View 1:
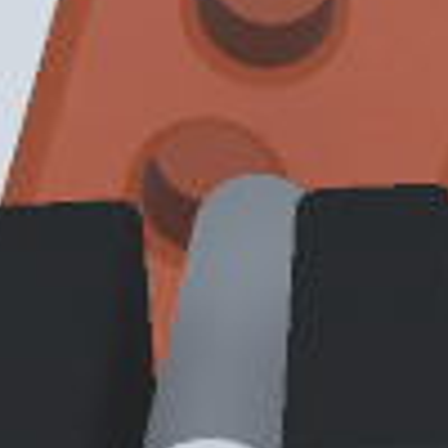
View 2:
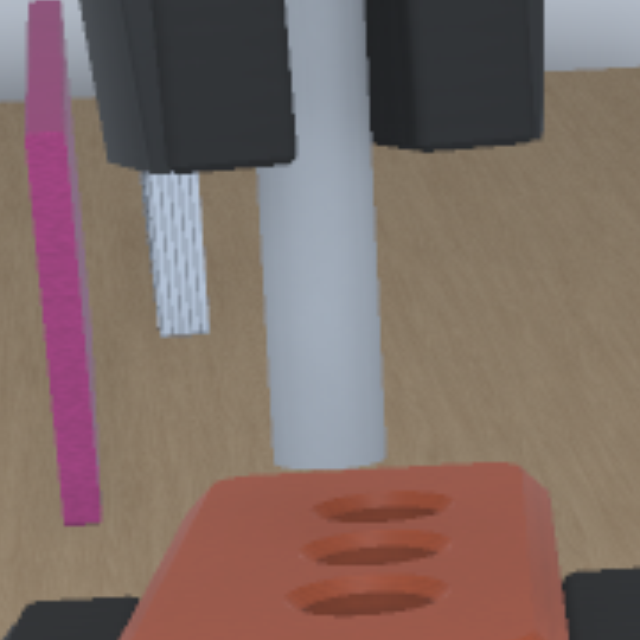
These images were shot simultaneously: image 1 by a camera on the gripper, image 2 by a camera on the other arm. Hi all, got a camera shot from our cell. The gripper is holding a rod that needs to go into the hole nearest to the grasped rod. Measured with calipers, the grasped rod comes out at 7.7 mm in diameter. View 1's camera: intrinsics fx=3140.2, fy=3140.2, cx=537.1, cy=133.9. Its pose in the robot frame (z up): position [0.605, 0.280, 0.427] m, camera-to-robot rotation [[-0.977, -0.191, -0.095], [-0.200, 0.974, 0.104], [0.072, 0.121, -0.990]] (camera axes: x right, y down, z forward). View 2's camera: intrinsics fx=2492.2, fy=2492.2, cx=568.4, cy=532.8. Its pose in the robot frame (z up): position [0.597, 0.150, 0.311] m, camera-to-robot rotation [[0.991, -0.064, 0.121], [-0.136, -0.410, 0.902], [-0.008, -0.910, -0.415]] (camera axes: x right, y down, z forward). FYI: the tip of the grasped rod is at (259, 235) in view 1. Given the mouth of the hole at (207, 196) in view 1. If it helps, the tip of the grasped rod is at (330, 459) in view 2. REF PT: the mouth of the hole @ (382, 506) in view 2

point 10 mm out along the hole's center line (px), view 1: (197, 256)
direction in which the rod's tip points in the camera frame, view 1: [-0.02, -0.32, 0.95]
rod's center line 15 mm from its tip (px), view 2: (318, 239)
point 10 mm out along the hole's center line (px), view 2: (373, 362)
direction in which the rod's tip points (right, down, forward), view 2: [0.03, 0.98, 0.22]
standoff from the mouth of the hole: 3.5 mm
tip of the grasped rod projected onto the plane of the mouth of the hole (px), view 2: (333, 508)
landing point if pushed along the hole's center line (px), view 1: (261, 215)
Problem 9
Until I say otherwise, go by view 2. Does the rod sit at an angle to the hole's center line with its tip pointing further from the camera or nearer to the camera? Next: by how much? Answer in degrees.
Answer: 0.3° nearer
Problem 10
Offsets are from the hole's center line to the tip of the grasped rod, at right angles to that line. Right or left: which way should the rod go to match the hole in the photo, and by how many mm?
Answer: Right, 3.4 mm
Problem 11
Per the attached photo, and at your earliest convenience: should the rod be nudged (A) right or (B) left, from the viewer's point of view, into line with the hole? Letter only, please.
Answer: A
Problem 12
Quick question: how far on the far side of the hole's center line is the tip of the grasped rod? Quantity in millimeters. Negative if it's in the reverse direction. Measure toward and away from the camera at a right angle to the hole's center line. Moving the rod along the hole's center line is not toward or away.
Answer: +0.4
